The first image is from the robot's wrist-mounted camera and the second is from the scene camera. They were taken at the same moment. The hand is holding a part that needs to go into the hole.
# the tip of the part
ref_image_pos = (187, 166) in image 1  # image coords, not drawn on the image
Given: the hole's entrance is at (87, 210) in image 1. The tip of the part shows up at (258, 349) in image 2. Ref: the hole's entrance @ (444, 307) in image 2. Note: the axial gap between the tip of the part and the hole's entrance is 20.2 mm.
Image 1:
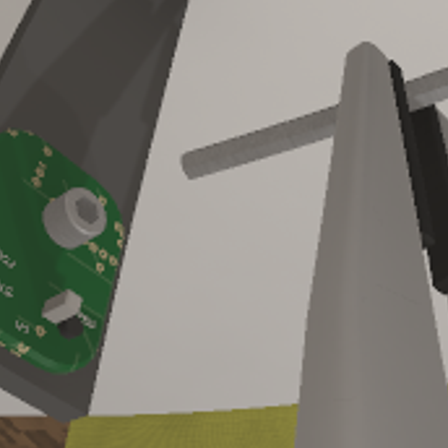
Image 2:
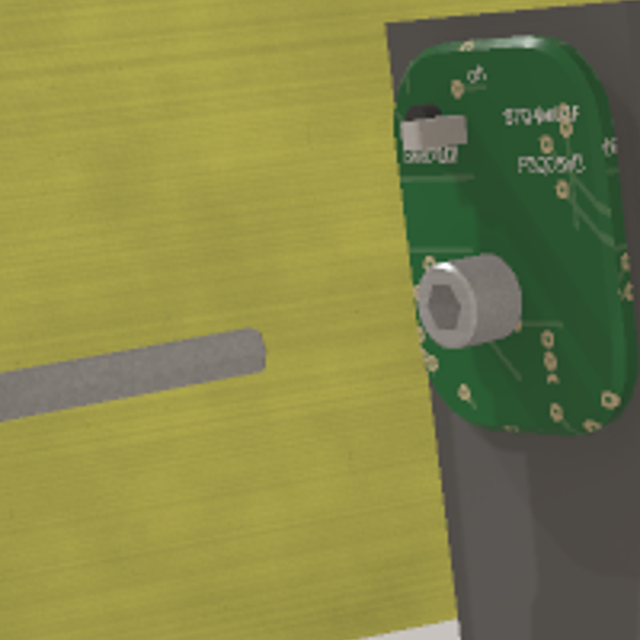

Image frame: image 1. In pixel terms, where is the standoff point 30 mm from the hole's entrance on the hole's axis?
(219, 128)
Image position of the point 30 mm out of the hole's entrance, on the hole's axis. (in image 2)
(189, 363)
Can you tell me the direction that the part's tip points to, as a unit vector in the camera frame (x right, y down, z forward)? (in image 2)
[0.83, -0.17, 0.54]
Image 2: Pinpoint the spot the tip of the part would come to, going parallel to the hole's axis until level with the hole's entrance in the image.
(424, 312)
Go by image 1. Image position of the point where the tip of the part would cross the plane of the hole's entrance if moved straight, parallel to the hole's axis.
(101, 217)
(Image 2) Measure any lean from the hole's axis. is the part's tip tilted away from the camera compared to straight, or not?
no
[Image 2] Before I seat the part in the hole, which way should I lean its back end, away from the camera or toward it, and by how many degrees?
Toward the camera, by 16.1 degrees.
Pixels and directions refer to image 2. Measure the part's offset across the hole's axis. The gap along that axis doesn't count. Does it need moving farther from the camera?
No.
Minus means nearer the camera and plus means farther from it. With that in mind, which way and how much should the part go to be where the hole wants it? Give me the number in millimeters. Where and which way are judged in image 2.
-3.0 mm
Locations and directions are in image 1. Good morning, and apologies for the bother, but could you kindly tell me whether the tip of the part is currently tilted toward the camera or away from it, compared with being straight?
Toward
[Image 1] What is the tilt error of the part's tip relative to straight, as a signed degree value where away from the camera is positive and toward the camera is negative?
-9.1°
